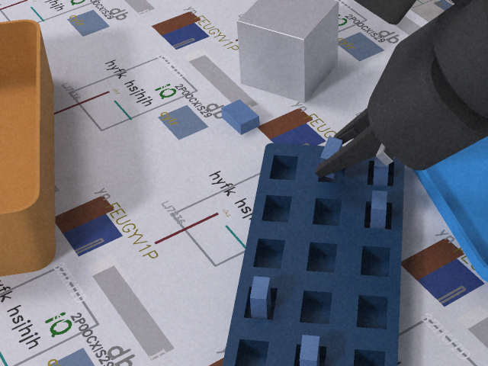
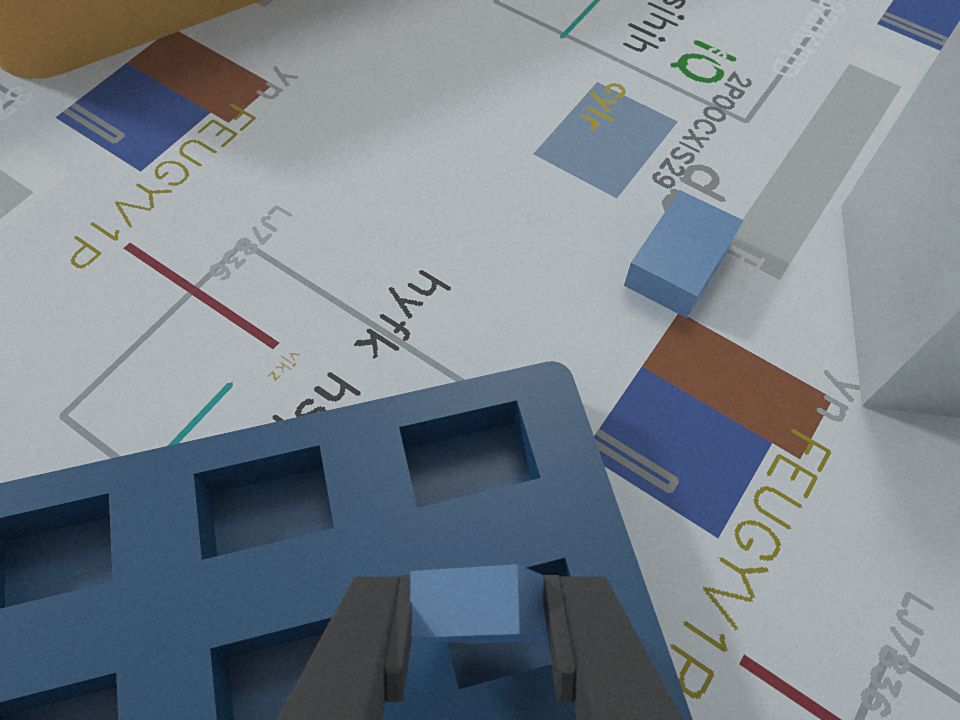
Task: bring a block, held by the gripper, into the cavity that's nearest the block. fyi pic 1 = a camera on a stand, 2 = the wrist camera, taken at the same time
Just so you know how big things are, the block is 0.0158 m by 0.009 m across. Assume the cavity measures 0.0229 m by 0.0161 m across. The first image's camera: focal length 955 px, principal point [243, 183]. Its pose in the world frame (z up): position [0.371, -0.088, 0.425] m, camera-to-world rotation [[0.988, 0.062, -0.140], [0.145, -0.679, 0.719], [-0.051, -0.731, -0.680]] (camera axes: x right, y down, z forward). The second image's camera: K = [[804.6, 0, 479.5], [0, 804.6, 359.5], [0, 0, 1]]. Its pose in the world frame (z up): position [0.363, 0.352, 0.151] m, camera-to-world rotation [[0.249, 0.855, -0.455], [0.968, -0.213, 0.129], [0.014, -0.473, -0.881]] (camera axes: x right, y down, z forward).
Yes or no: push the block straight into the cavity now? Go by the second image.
No. Swing the block's back end 20° right and 7° toward the top of the picture, pivoting on its bottom. Twist it 14° counterclockwise, as seen from its back end. Then guide it straight in.

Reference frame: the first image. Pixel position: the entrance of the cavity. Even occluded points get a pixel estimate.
[332, 170]

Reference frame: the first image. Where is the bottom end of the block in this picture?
[331, 166]

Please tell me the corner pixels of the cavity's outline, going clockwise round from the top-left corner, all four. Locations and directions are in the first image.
[321, 157], [345, 159], [343, 183], [317, 181]

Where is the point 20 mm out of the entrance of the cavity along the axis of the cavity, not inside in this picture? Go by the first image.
[332, 146]

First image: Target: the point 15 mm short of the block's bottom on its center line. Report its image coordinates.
[331, 155]

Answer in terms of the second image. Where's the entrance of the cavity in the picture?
[513, 620]

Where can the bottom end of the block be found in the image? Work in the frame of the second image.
[513, 612]

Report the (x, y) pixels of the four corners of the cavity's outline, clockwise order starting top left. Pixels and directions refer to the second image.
[435, 590], [565, 557], [594, 652], [458, 689]

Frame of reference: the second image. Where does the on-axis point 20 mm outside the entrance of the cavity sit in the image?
[520, 594]

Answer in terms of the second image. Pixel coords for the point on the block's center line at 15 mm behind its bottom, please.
[484, 606]

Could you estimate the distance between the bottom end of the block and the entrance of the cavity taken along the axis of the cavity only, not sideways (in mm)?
3.3

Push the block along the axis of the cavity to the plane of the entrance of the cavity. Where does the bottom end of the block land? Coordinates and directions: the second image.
[512, 616]

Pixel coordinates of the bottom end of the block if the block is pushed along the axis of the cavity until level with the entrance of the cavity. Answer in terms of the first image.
[331, 170]
